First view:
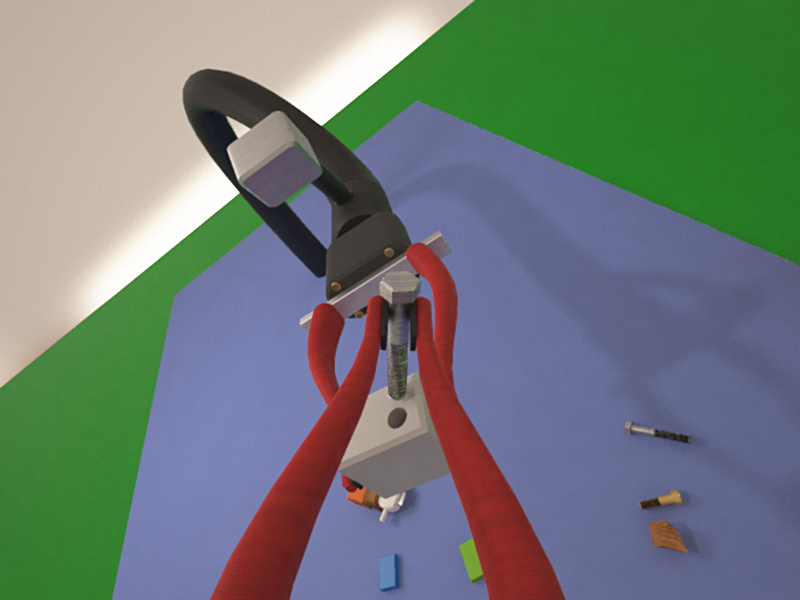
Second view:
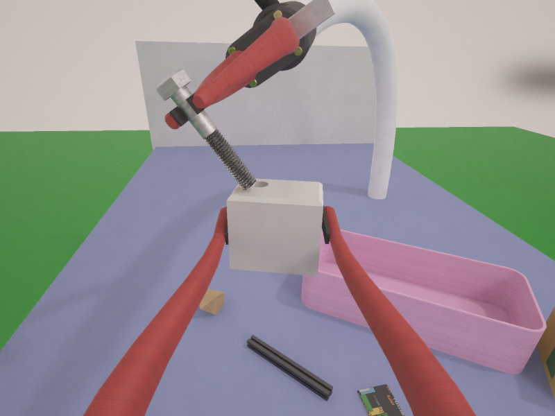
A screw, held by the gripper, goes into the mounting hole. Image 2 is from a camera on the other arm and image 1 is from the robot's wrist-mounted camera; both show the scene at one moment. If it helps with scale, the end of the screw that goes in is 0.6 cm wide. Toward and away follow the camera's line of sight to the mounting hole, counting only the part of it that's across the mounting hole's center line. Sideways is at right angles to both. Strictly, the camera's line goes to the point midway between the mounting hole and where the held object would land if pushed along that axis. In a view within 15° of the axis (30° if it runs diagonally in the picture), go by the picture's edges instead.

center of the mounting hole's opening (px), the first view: (397,417)
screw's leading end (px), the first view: (396,393)
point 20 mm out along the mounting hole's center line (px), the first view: (358,386)
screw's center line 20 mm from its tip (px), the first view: (398,343)
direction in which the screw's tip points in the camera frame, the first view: [-0.03, 0.83, 0.56]
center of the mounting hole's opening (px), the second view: (259,184)
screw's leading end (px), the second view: (250,185)
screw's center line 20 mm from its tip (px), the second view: (213,138)
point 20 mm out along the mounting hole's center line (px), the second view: (258,128)
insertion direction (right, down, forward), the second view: [-0.02, 0.92, 0.40]
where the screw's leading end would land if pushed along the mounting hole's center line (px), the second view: (250,190)
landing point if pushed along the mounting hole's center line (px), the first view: (399,396)
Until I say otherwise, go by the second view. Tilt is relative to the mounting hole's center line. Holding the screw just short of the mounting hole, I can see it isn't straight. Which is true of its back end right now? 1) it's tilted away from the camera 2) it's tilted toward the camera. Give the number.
2
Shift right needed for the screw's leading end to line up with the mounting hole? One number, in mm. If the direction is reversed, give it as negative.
3
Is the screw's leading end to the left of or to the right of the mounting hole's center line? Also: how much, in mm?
3 mm left
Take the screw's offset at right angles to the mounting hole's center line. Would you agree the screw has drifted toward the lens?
Yes
